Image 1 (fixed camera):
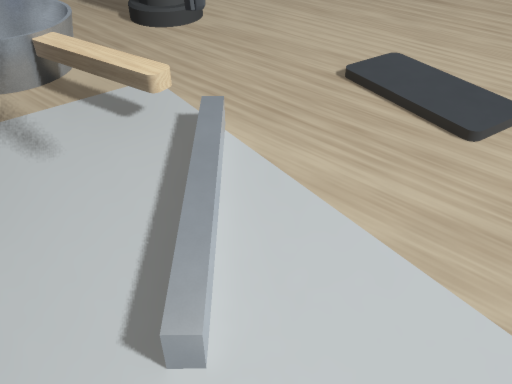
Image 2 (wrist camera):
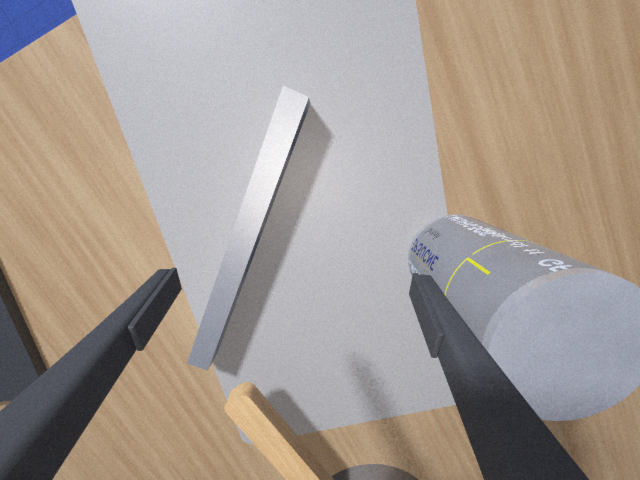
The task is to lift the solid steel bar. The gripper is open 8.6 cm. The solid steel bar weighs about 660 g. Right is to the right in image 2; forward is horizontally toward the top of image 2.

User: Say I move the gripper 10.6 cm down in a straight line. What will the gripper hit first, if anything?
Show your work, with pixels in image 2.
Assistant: Path of the gripper's tip: (294, 280) to (308, 223)
Height above the table: 12.2 cm to 1.6 cm
After 9.7 cm, a finger hits the solid steel bar at (242, 230).
Answer: The solid steel bar
